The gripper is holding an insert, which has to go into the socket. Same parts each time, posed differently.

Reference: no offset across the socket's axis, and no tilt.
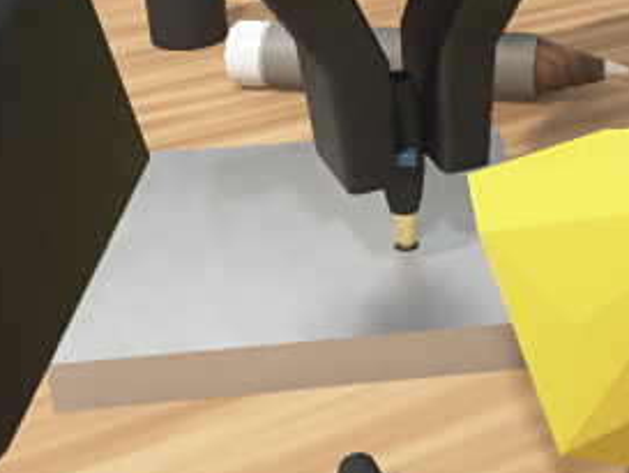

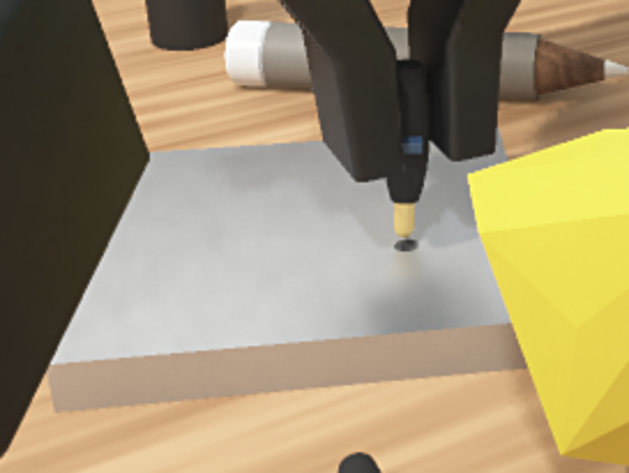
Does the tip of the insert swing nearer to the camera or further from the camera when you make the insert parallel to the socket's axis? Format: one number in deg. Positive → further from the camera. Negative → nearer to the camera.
2
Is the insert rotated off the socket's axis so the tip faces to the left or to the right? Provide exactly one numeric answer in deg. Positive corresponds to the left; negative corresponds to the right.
5

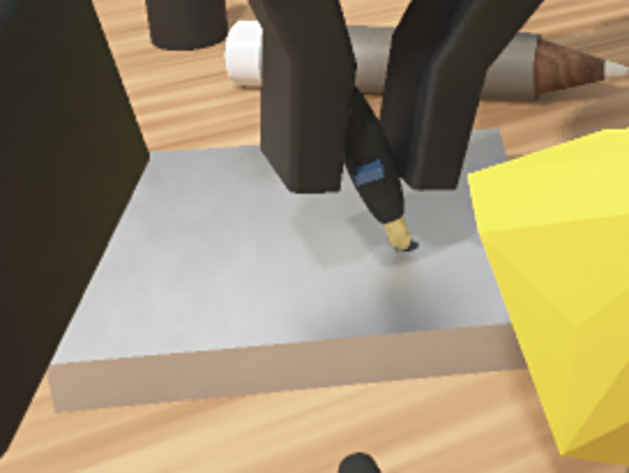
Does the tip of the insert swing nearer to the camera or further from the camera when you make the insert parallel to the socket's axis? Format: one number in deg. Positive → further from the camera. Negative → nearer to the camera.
-6
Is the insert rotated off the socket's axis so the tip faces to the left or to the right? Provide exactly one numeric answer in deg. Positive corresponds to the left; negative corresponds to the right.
-15

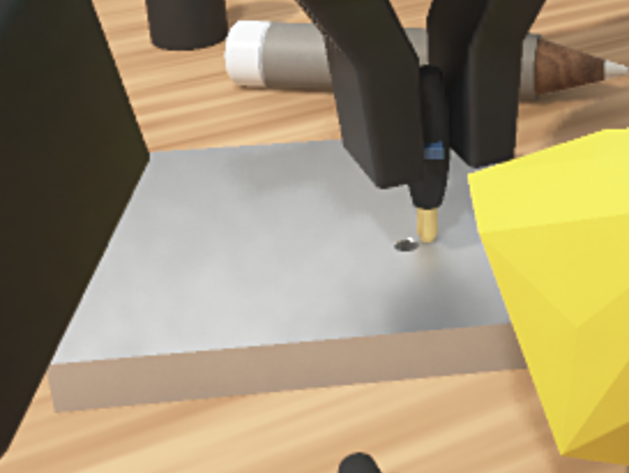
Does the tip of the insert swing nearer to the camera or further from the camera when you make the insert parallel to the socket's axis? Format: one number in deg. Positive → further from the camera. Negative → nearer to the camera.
1
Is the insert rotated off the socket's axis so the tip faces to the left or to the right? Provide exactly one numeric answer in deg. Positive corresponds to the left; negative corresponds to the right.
2

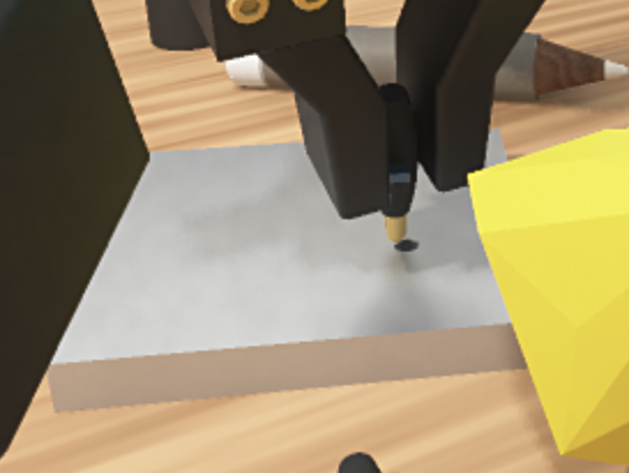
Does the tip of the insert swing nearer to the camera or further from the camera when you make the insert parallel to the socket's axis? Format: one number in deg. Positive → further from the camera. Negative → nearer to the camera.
-14
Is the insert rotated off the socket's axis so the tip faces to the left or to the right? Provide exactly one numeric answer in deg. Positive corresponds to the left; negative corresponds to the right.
1

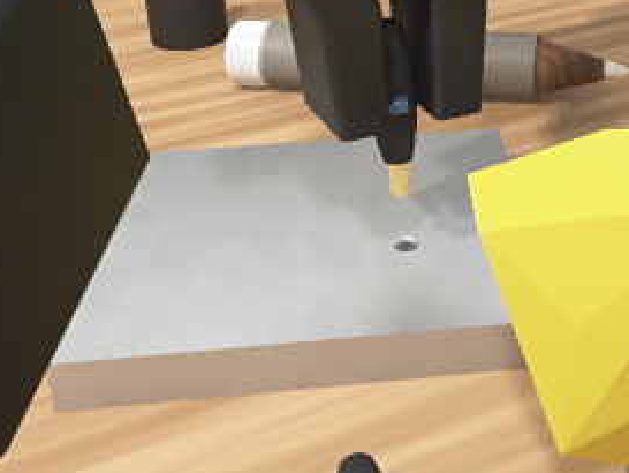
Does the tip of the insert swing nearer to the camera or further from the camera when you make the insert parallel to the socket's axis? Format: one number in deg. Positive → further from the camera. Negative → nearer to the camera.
-1
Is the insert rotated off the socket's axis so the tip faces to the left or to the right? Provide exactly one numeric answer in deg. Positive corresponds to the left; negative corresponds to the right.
-2

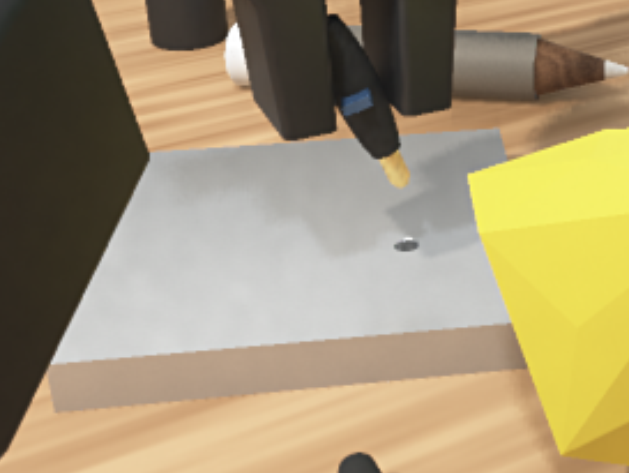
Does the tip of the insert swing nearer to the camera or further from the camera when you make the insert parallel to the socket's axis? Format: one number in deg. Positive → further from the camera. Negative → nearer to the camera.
-4
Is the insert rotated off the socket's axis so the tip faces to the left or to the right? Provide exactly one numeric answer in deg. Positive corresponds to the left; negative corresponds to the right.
-20
